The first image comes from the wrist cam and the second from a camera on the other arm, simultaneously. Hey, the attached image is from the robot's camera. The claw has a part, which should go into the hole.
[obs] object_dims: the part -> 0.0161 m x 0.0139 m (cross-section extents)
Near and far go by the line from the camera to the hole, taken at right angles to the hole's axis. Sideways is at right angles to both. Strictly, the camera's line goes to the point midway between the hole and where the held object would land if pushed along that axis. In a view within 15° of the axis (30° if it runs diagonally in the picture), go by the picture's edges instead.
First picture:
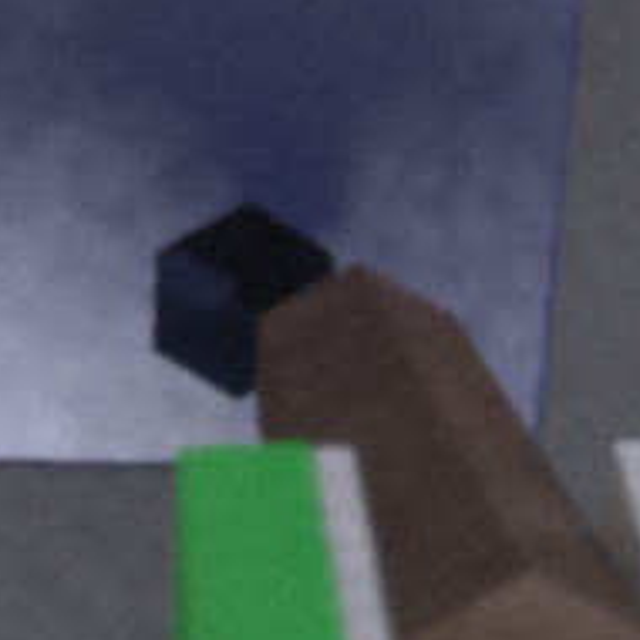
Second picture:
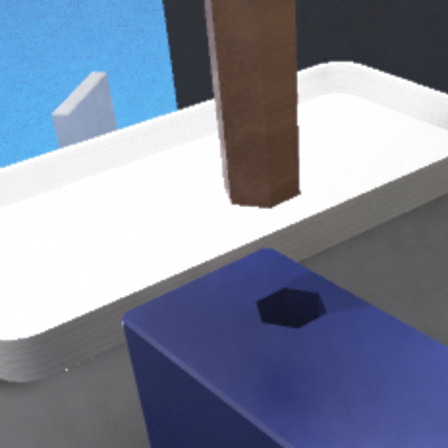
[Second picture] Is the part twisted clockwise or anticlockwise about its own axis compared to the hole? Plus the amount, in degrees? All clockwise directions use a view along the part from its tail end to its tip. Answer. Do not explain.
3° anticlockwise

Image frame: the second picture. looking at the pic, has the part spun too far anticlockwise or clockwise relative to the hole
anticlockwise

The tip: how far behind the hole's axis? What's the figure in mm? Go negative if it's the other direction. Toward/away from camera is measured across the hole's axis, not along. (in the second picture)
3

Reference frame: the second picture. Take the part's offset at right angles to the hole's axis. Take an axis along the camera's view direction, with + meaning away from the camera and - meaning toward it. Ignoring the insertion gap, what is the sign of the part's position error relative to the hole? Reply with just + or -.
+

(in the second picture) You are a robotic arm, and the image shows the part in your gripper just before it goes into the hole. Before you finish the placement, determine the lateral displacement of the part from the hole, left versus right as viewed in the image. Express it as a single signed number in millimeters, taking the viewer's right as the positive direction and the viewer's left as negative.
-5 mm

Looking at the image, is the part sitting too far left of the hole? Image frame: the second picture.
Yes

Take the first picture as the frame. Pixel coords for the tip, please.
(354, 370)

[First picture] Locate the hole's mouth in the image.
(243, 302)

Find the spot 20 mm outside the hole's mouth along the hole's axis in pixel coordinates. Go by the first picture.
(268, 371)

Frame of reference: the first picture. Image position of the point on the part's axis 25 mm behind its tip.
(406, 478)

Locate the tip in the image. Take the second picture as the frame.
(261, 191)

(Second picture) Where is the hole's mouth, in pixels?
(291, 307)

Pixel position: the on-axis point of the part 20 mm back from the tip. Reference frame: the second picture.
(254, 84)

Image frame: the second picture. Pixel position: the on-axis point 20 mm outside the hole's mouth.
(287, 222)

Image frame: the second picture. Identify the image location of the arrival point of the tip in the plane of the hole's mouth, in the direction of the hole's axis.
(269, 300)

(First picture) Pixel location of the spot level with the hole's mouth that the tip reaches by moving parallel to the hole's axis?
(313, 284)

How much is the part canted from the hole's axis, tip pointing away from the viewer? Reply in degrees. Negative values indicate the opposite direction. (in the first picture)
0

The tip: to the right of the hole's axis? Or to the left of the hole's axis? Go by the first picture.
Right

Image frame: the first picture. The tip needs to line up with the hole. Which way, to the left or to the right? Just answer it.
Left
